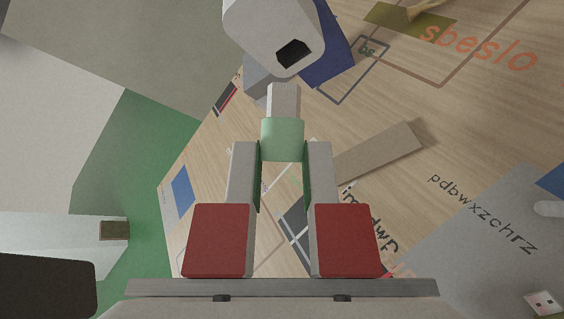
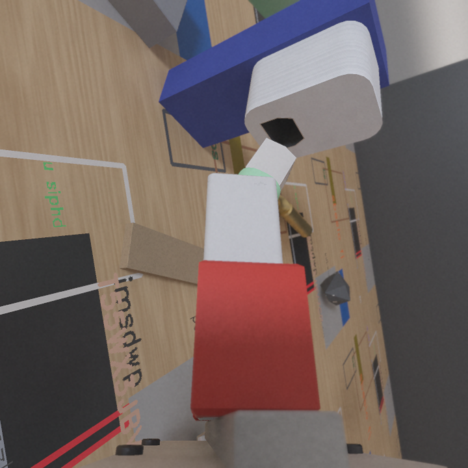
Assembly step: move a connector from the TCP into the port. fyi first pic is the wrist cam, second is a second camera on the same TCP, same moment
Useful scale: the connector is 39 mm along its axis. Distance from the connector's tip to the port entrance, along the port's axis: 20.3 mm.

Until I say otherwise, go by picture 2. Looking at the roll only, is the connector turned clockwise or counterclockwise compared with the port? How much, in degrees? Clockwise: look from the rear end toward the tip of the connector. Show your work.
Across its tip, its midline runs from (261, 154) to (291, 168)
Matched to the port, that would run from (262, 163) to (291, 160)
So it's rolled about 38° clockwise
Answer: clockwise, 38 deg
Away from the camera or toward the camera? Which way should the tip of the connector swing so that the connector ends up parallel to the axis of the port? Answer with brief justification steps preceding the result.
Tip at (276, 161)
10 mm back along its center line: (266, 178)
If it were straight, that would be at (274, 183)
The difference has a component of 2.8 px toward the camera
At about 1.59 px/mm, that's 2.8 / 1.59 = 1.8 mm
Its rear end leans asin(1.8 / 10) = 10° that way, so its tip points away from the camera
Answer: toward
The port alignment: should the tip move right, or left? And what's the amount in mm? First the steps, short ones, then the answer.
Tip at (276, 161), port at (283, 133)
Gap along the axis ≈ 20.3 mm
Pushed straight in, it lands at (280, 122)
Its miss has a component of 4.1 px left
Scale that way ≈ 2.41 px/mm
Offset = 4.1 / 2.41 = 1.7 mm
Answer: right, 1.7 mm
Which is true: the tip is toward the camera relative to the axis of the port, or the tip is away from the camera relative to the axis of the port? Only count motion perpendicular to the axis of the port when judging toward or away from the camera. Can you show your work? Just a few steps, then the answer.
Picture 2: tip at (276, 161), port at (283, 133)
Picture 1: tip at (284, 87), port at (291, 53)
Let g be the gap along the axis, d the offset away from picture 2's camera, and s the offset to the right in picture 2
s ≈ -1.7 mm
In picture 2 it looks 10.5 mm out along the axis: 0.73 g + 0.68 d + 0.01 s = 10.5
In picture 1 it looks -6.3 mm across the axis (right is positive): 1.0 d + 0.02 s = -6.3
Solving: g = 20.2 mm, d = -6.3 mm
Answer: toward
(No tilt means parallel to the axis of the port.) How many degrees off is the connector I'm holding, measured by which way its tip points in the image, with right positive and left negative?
19°
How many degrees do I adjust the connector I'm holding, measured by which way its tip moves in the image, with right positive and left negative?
-19°
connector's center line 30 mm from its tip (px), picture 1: (282, 144)
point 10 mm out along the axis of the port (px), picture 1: (294, 67)
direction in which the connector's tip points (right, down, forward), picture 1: [0.04, -1.00, 0.04]
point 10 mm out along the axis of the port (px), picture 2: (282, 151)
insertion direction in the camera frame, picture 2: [0.14, -0.89, 0.43]
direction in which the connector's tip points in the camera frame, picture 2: [0.46, -0.72, 0.52]
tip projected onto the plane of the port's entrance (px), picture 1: (281, 58)
